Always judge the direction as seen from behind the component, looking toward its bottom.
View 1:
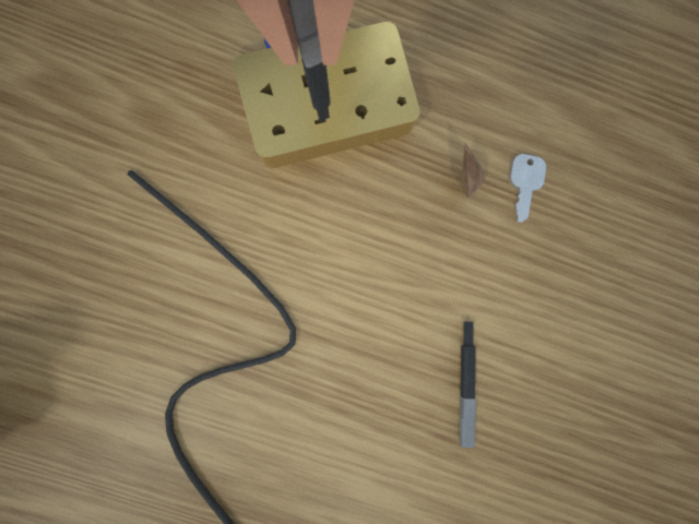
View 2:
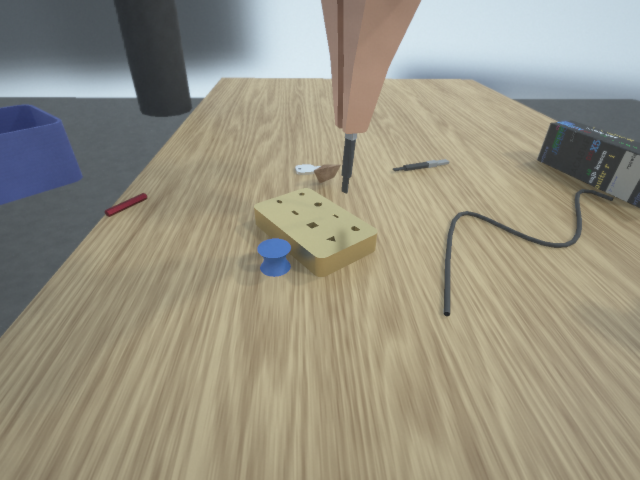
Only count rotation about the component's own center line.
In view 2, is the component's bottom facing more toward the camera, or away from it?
away
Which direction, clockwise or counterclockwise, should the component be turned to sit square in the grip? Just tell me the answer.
clockwise
